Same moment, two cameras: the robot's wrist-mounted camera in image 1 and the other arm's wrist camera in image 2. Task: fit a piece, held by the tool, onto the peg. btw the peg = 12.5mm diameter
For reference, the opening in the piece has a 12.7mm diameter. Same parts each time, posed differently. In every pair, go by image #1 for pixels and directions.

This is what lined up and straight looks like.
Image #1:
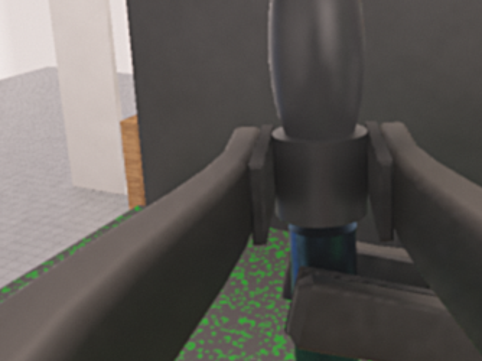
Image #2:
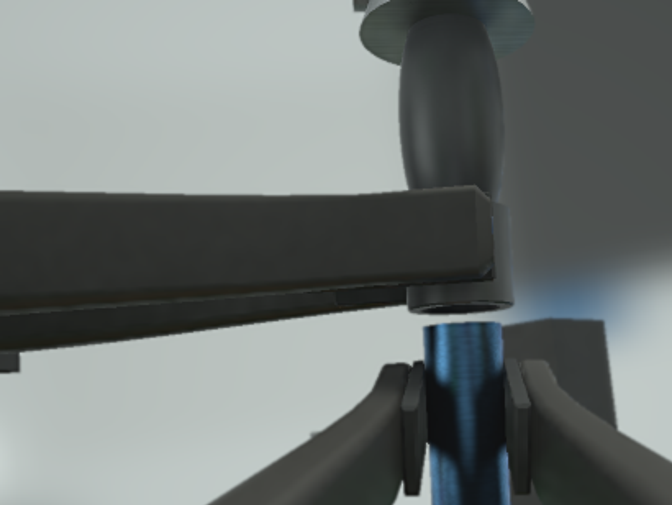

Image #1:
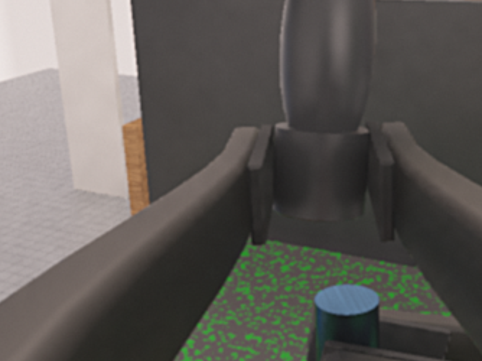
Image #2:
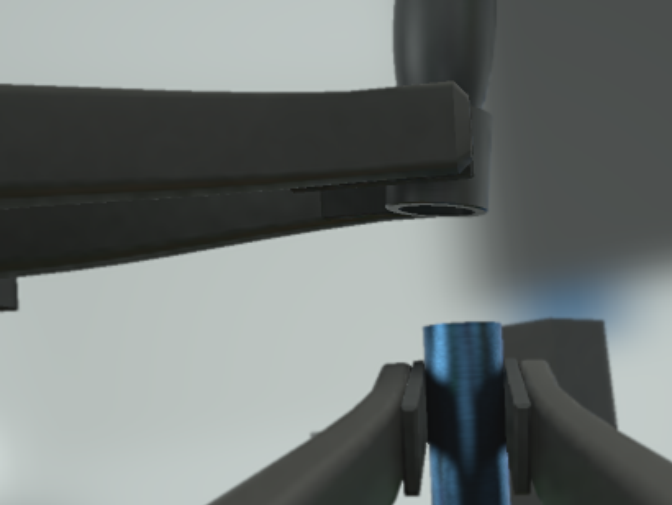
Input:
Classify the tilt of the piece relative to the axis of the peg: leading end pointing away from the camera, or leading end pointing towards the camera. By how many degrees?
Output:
towards, 6°

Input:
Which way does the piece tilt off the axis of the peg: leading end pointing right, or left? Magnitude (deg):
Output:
left, 5°

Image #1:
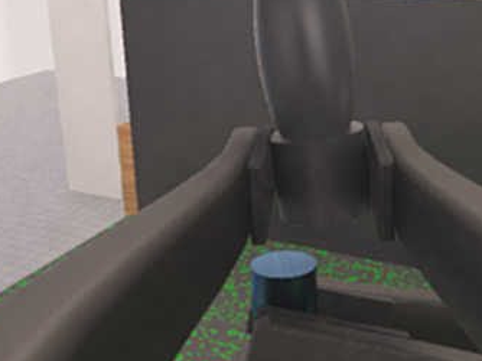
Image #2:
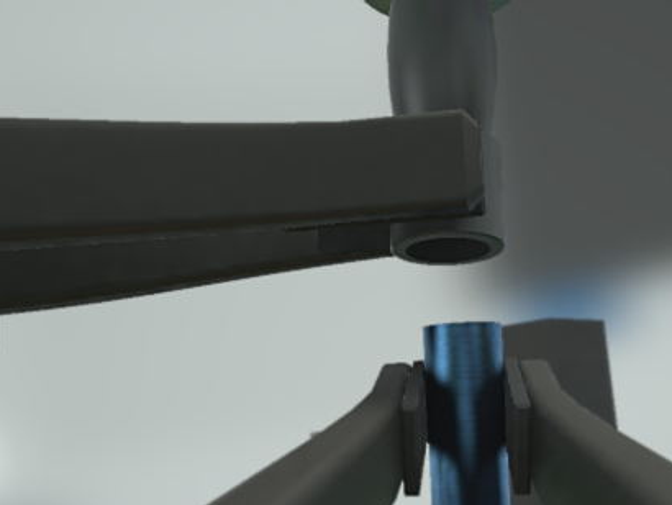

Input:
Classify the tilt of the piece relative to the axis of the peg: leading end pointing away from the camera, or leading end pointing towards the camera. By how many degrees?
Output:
towards, 1°

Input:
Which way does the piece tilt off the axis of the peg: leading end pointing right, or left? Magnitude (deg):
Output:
right, 6°

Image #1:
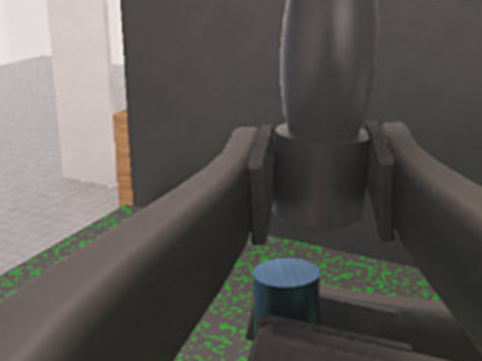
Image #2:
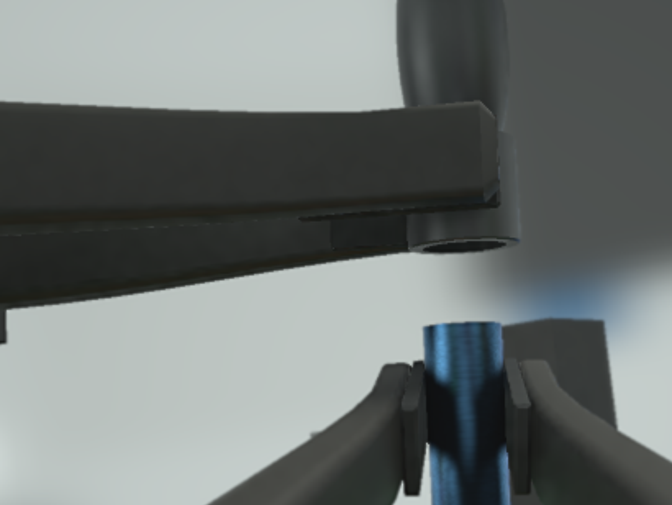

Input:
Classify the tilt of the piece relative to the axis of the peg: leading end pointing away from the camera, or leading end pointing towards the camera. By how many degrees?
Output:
0°

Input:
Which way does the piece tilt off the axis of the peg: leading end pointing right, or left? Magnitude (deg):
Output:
left, 3°
